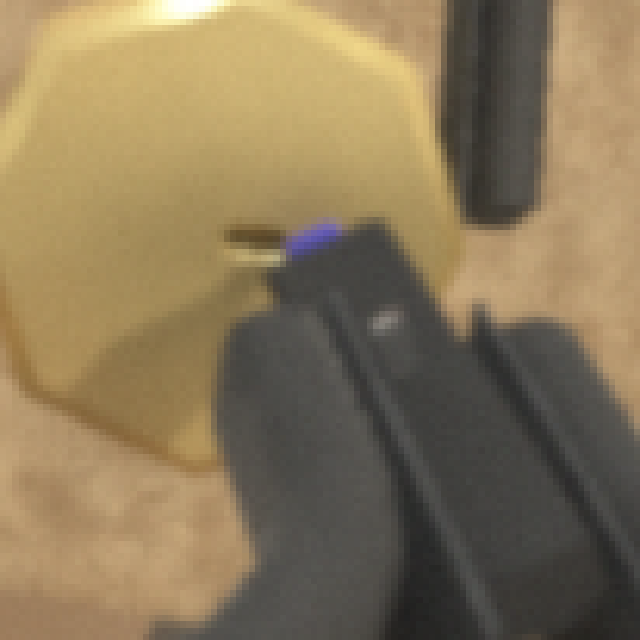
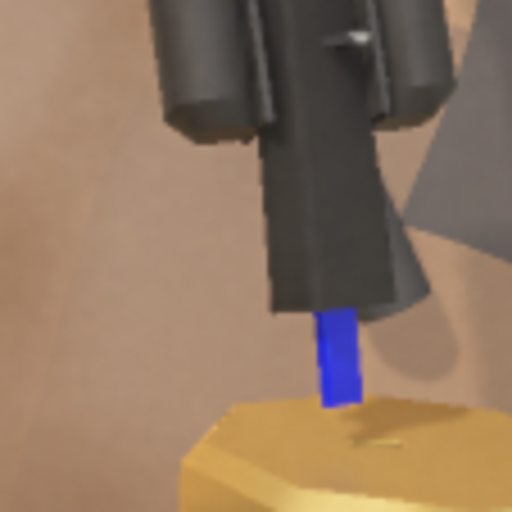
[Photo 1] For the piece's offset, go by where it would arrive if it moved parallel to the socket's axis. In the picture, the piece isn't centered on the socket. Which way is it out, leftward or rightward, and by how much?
Rightward, 3.6 mm

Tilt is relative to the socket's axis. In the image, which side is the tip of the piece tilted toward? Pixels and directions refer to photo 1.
Left

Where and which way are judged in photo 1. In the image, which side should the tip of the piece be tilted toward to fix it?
Right

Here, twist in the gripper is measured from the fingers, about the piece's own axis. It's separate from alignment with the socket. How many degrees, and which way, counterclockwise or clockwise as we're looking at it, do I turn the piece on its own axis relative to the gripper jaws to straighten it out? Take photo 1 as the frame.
29 degrees clockwise

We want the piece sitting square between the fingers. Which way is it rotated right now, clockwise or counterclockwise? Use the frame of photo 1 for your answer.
Right now it's rotated counterclockwise, by 29°.

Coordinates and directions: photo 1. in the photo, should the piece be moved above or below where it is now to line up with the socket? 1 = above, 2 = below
2

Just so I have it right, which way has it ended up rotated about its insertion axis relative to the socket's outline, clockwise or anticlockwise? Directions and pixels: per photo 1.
Anticlockwise

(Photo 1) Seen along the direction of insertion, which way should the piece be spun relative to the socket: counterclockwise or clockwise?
It should be spun clockwise.

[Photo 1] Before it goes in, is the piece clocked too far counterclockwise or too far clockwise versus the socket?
counterclockwise

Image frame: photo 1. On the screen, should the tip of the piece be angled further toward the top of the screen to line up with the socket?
No

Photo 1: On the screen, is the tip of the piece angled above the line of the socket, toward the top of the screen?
Yes
